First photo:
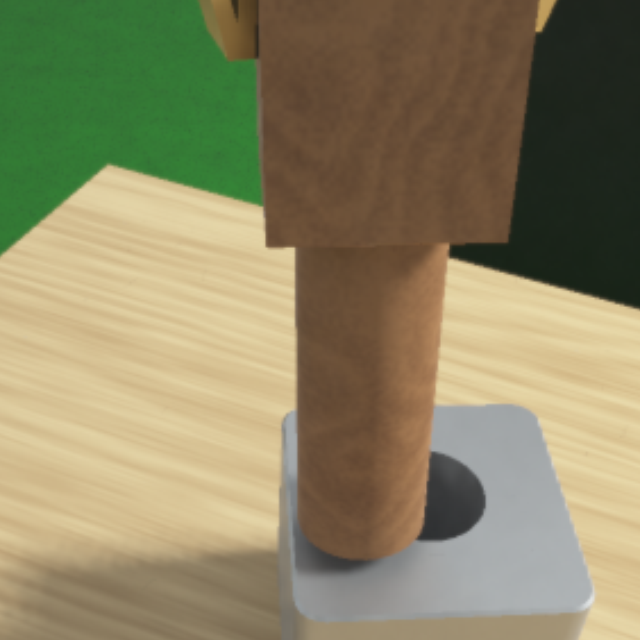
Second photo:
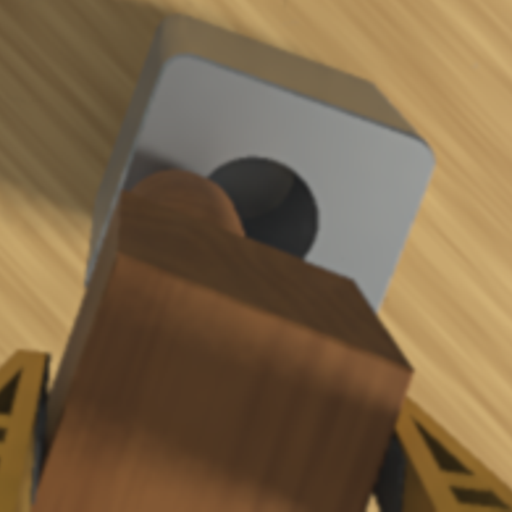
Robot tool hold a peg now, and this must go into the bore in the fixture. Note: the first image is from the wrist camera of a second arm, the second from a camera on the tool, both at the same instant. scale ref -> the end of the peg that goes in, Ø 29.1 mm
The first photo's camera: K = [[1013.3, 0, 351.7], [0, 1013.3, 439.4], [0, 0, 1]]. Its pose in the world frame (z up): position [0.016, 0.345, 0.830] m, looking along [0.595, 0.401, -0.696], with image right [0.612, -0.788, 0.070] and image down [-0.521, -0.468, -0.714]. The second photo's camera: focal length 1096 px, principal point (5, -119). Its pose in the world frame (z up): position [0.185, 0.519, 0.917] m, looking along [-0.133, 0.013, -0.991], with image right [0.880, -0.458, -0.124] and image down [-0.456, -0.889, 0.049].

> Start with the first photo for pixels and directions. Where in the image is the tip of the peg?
(360, 515)
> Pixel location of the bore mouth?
(423, 493)
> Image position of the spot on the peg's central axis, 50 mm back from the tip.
(368, 330)
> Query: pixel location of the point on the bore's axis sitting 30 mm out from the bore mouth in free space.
(440, 401)
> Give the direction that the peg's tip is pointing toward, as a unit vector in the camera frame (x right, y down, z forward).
[-0.03, 0.79, 0.62]
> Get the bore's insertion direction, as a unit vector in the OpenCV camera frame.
[-0.07, 0.71, 0.70]
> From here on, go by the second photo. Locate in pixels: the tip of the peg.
(177, 231)
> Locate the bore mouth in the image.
(255, 218)
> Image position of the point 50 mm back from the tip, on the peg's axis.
(187, 294)
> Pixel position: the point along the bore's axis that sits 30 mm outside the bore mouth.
(269, 267)
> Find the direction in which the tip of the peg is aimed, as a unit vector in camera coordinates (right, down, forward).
[0.12, 0.07, 0.99]
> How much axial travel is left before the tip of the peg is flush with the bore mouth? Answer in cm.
0.28 cm
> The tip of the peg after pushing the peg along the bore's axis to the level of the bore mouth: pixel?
(177, 226)
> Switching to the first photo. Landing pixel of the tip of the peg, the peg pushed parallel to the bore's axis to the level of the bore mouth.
(359, 523)
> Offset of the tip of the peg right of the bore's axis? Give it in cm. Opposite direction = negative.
-1.40
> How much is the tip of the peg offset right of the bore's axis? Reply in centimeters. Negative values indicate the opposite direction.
-1.40
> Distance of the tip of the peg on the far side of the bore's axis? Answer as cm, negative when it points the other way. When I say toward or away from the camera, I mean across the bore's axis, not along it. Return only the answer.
-1.24
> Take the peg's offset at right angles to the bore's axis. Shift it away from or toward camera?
Away
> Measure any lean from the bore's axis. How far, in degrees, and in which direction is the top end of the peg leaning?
3.3° to the left
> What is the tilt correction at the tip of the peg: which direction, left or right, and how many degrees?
Left, 3.3°
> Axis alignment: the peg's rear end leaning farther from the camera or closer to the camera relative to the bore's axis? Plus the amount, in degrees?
Farther, 5.8°
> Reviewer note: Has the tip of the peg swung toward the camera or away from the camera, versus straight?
The tip has swung 5.8° toward the camera.
